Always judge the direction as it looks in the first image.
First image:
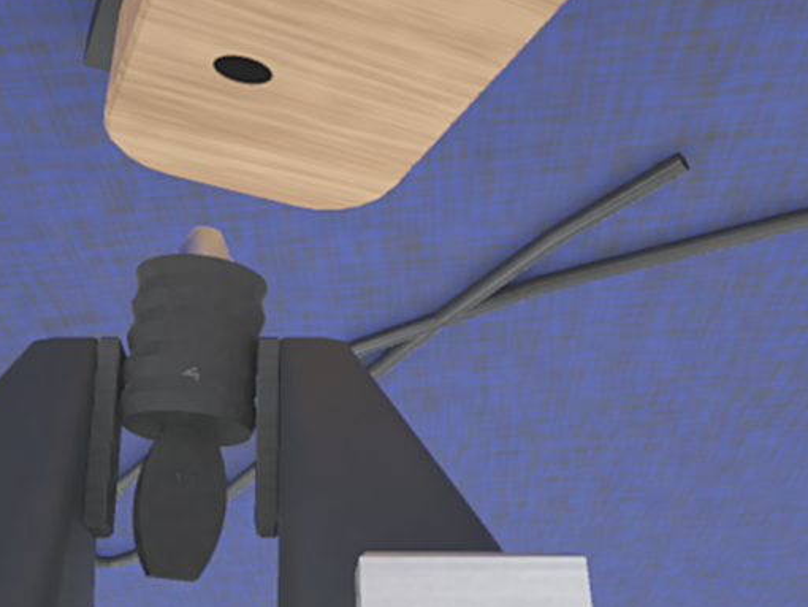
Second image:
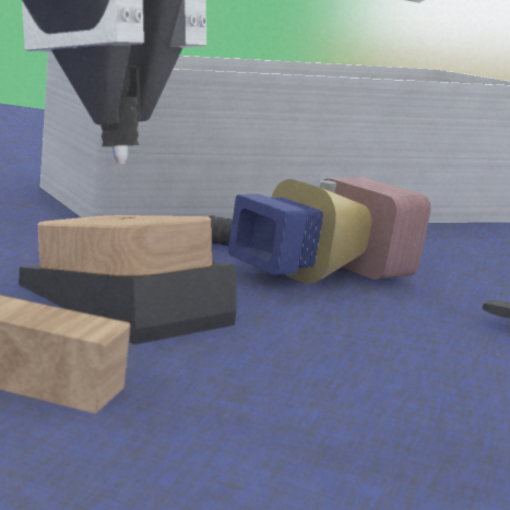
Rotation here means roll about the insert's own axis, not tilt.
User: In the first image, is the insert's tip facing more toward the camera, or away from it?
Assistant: away
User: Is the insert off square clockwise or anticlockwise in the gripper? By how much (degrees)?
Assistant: clockwise, 20°
